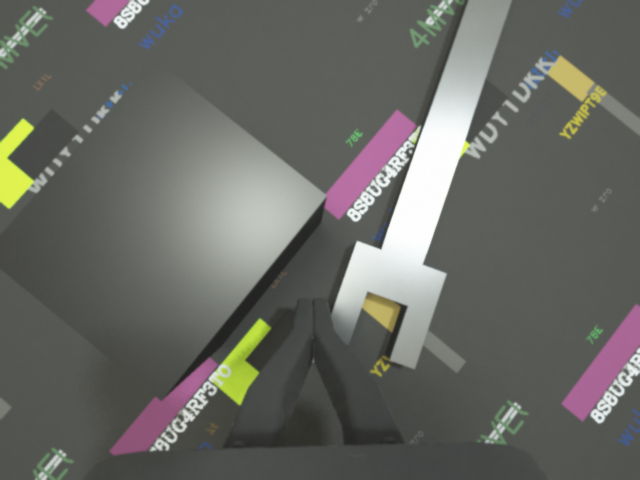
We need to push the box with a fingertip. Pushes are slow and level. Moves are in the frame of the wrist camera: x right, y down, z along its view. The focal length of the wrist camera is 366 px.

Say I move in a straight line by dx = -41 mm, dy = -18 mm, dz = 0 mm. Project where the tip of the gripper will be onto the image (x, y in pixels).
(229, 276)

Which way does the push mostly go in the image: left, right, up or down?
left

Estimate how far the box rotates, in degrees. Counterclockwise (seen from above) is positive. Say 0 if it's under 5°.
-8

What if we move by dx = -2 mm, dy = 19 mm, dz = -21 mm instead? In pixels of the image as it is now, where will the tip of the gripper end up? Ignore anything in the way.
(306, 366)

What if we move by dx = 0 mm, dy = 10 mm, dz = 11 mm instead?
(313, 327)
